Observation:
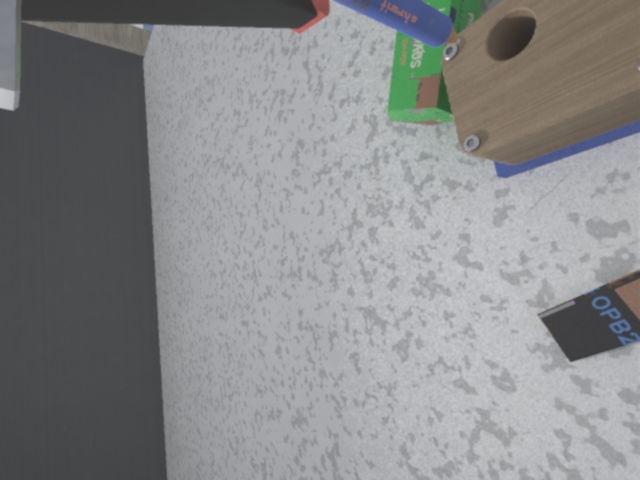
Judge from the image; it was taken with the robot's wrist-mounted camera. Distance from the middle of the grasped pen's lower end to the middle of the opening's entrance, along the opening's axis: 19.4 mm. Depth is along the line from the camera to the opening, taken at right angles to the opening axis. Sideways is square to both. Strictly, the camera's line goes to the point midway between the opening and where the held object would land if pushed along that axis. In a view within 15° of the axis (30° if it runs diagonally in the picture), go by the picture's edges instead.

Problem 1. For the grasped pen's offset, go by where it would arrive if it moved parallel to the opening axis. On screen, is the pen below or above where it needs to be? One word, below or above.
below
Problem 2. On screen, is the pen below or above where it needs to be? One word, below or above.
below
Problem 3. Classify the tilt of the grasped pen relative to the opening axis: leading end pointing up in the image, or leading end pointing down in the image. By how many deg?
up, 2.6°
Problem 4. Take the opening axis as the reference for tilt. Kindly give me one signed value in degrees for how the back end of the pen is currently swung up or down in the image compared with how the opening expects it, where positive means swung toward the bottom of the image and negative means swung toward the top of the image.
+2.6°
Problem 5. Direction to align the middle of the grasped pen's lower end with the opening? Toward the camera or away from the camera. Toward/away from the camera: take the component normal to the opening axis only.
toward
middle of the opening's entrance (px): [509, 35]
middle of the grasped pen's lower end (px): [458, 41]
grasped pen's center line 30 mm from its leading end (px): [401, 11]
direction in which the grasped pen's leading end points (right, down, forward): [0.81, -0.07, 0.59]
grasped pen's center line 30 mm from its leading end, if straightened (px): [403, 5]
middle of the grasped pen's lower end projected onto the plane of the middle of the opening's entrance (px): [486, 59]
